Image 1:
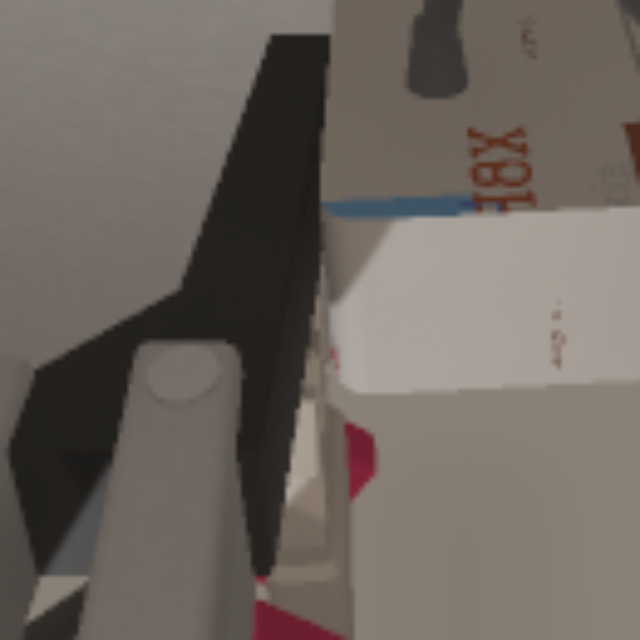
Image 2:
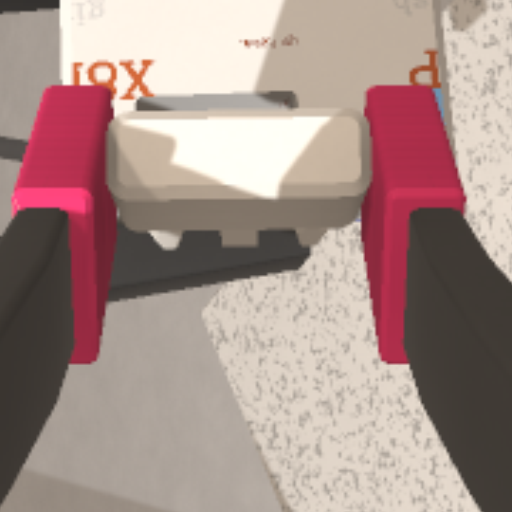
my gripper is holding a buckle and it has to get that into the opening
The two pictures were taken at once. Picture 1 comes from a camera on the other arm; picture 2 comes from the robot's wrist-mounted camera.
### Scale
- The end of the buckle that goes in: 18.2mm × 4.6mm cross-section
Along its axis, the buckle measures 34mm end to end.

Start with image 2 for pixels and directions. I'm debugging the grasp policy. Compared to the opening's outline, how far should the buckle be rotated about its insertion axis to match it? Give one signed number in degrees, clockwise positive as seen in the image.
-2.5°

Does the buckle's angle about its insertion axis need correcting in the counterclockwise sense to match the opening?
Yes.

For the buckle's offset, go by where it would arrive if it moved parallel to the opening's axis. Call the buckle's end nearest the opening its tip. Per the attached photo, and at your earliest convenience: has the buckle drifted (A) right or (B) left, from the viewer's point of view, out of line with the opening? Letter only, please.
A

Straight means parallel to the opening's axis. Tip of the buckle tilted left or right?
Right

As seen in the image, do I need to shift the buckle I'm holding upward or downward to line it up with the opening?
upward
